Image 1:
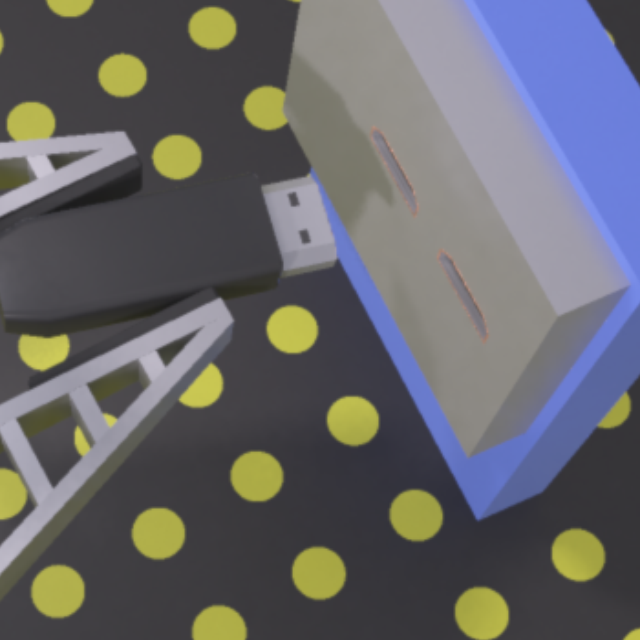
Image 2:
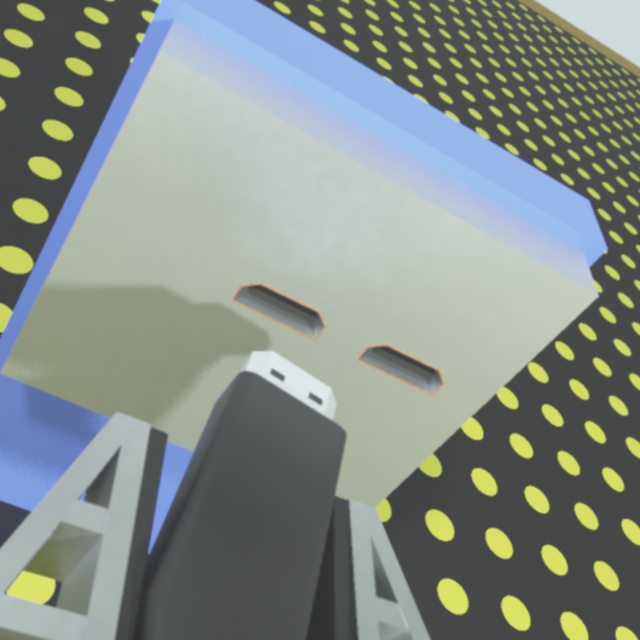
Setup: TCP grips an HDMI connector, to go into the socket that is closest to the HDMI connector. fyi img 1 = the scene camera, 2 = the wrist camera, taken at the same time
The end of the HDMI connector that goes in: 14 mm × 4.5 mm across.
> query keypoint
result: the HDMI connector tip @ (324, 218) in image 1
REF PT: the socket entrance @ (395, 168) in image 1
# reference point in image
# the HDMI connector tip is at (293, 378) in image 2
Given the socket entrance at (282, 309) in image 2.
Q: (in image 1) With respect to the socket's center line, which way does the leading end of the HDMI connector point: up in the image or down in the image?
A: down
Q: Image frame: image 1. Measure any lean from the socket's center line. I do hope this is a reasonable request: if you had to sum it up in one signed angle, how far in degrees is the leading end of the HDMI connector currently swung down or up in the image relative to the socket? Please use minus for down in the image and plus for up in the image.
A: -10°
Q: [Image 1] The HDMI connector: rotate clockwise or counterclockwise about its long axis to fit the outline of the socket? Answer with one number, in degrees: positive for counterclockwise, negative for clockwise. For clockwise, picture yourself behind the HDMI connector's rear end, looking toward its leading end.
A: 2
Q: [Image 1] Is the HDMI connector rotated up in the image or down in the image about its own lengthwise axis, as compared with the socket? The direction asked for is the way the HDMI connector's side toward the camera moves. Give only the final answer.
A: down
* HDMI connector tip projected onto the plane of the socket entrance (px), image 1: (404, 185)
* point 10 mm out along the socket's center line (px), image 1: (335, 193)
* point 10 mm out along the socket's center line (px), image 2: (276, 353)
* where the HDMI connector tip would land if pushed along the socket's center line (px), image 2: (299, 317)
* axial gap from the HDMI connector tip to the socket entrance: 13 mm
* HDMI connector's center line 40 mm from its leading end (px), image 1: (64, 272)
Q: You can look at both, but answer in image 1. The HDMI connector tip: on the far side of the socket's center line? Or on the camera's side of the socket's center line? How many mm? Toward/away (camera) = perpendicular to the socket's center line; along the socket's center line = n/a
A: camera's side, 1 mm
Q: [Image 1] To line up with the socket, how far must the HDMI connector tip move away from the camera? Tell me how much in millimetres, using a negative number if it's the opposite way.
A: 1
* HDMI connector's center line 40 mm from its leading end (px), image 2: (219, 614)
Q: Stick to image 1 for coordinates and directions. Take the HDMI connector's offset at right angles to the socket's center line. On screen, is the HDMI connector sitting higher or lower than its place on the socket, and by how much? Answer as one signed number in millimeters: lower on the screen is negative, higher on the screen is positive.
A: -3 mm
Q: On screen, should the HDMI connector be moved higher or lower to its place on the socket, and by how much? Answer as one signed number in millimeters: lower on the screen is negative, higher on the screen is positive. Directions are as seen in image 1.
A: +3 mm
